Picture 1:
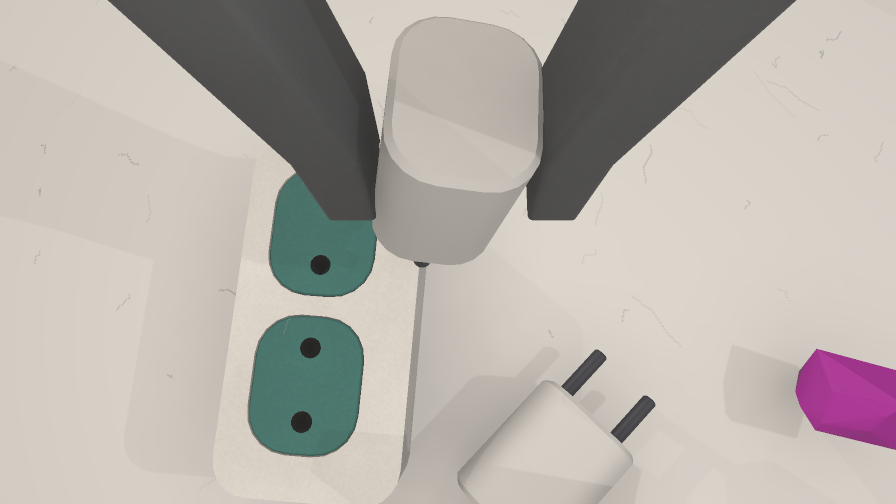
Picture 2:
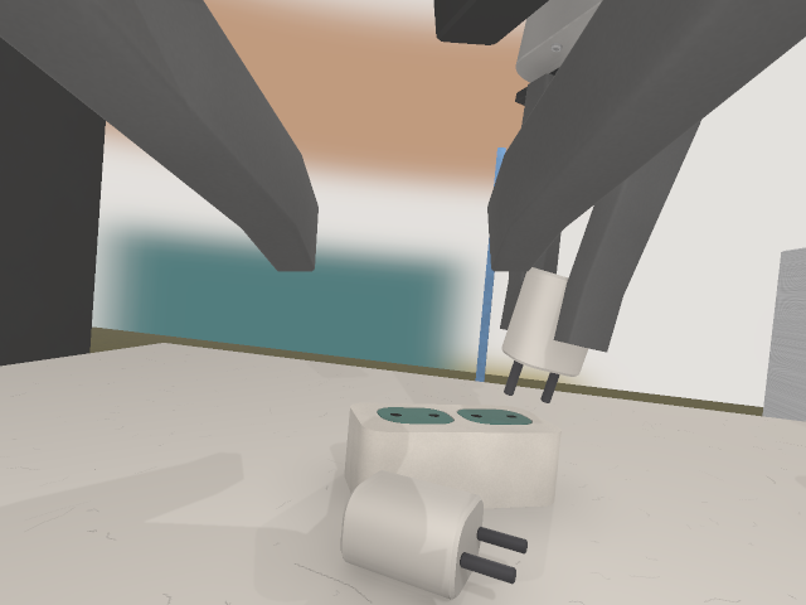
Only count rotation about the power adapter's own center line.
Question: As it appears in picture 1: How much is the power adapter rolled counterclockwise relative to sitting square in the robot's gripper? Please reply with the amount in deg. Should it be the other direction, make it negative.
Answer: -4
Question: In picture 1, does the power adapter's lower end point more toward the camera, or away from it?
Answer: away
